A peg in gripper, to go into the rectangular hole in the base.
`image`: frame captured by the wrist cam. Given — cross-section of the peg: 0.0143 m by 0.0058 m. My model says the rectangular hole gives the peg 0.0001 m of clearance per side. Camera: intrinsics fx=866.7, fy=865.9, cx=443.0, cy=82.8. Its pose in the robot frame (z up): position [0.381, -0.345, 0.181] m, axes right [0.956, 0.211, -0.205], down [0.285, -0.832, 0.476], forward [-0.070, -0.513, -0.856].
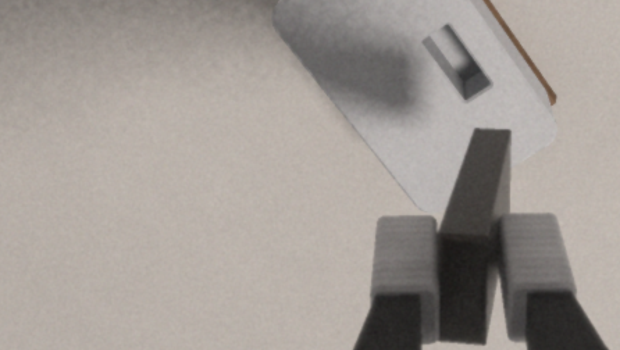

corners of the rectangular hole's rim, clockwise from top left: (420, 42), (447, 24), (491, 84), (465, 102)
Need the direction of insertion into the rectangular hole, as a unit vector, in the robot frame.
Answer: [-0.17, -0.19, -0.97]
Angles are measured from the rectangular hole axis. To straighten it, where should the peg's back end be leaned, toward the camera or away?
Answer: It should be leaned away from the camera.
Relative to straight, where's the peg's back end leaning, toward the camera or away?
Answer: It's leaning toward the camera.
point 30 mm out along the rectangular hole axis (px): (459, 128)
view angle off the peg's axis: 23°
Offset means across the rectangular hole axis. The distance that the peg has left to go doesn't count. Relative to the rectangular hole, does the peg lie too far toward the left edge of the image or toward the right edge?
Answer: It lies too far toward the right edge.
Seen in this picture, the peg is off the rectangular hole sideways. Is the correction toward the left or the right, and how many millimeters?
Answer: Toward the left, 4.5 mm
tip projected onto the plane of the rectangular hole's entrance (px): (483, 99)
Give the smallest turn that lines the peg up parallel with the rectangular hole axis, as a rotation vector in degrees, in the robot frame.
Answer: [2, 9, -2]
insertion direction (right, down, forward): [0.00, -0.35, 0.94]
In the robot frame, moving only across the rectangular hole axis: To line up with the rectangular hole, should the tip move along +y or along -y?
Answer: +y
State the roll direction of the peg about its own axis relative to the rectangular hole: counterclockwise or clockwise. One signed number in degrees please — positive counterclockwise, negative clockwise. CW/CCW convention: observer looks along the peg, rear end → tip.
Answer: -34
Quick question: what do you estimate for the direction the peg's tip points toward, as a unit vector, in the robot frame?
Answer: [0.00, -0.22, -0.97]
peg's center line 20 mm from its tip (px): (478, 225)
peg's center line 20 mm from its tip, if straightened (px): (500, 236)
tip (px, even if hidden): (492, 170)
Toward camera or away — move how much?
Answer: 7.7 mm toward the camera.
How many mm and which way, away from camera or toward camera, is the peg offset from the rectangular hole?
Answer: 7.7 mm away from the camera.
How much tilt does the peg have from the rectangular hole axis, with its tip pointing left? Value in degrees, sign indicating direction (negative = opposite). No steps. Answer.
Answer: -8
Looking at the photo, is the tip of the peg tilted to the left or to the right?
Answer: To the right.
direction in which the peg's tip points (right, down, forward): [0.15, -0.28, 0.95]
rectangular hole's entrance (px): (456, 63)
